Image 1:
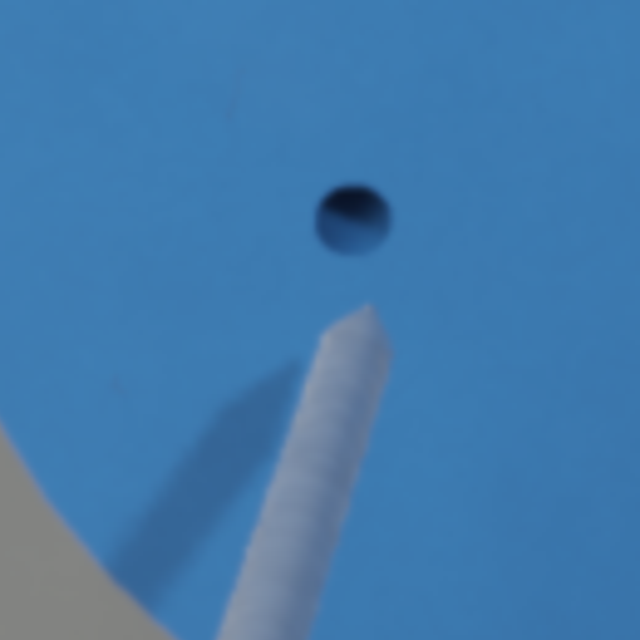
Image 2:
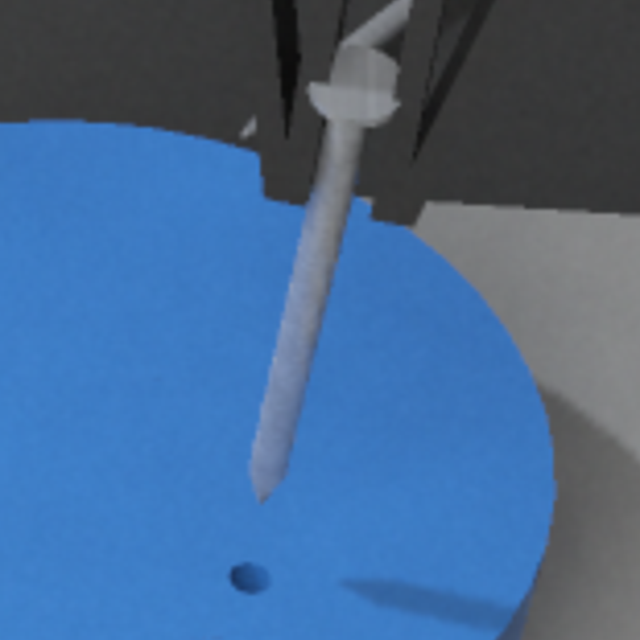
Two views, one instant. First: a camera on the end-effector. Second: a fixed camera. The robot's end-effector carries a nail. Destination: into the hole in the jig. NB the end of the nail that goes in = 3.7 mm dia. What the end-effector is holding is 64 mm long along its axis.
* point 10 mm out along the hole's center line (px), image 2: (262, 511)
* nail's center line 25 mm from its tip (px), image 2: (294, 353)
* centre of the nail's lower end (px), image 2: (260, 501)
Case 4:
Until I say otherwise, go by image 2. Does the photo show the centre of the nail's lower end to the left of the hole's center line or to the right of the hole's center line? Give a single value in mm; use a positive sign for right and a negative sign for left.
0
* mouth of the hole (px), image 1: (353, 220)
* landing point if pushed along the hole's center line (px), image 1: (364, 220)
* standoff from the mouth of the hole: 11 mm
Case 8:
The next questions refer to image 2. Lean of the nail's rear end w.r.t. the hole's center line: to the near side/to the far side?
near side
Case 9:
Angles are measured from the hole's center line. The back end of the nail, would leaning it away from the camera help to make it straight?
Yes
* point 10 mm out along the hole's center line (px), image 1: (358, 302)
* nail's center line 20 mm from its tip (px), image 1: (316, 476)
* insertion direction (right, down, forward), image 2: [-0.04, 0.66, 0.75]
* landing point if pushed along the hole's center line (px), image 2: (247, 573)
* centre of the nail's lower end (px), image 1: (370, 309)
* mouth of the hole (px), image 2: (250, 578)
